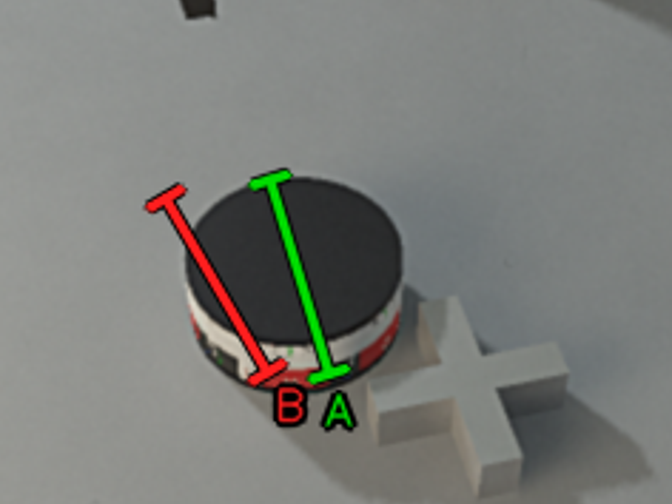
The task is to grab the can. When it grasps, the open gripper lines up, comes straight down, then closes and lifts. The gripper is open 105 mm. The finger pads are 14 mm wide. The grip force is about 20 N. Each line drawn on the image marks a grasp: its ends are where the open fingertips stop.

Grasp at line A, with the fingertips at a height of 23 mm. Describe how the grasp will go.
It's held firmly, and lifts cleanly.
